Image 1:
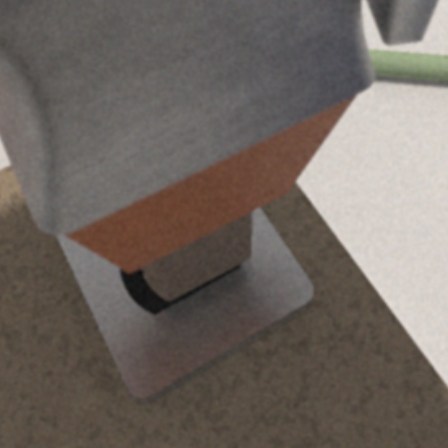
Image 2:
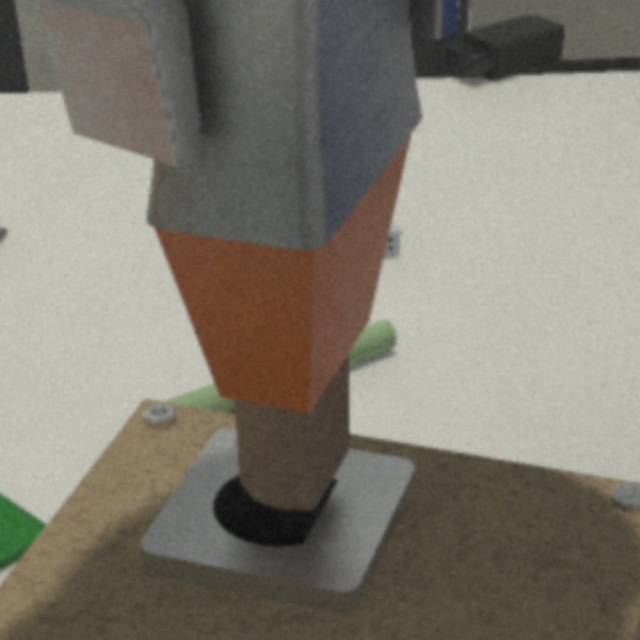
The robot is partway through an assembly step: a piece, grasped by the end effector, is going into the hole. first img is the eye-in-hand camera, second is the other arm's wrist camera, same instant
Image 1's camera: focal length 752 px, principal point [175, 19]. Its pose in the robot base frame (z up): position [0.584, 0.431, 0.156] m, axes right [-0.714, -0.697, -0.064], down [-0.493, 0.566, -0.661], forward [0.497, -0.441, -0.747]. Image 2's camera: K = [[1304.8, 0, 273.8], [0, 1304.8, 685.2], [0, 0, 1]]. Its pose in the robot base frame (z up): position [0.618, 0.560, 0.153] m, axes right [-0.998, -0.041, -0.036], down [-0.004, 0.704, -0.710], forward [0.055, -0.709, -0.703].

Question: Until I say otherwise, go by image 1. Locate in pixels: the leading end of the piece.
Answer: [195, 254]
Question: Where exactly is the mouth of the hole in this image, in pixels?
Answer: [179, 258]
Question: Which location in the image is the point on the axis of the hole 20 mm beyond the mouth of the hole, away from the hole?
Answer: [172, 203]
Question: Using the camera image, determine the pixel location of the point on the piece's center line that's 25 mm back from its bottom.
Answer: [188, 179]
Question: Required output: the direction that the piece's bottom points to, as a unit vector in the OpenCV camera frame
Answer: [0.06, 0.66, 0.75]
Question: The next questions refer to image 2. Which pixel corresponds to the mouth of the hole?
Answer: [281, 503]
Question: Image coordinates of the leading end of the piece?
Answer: [300, 475]
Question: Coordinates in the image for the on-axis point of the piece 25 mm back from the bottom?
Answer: [296, 327]
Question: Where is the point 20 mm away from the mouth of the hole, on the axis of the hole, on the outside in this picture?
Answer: [276, 392]
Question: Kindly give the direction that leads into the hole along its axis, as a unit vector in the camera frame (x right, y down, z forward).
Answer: [0.04, 0.71, 0.70]
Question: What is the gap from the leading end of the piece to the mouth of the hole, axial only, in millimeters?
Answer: 4.6 mm
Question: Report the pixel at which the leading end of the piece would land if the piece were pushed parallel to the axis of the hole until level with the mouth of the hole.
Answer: [300, 499]
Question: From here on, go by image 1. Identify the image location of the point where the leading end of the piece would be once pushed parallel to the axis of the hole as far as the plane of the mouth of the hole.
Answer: [196, 265]
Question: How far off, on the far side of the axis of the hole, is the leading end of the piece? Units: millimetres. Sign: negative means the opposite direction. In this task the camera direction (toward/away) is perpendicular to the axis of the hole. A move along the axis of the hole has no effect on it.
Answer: -1.7
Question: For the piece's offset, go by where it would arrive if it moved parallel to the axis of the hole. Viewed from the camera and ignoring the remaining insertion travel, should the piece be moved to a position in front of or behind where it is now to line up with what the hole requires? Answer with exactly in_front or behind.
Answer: behind
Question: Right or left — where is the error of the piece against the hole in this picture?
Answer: Right
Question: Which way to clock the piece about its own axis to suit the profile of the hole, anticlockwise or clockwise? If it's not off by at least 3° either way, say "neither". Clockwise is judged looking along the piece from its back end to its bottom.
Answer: neither
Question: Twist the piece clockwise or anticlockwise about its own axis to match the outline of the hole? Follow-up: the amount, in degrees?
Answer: anticlockwise, 1°
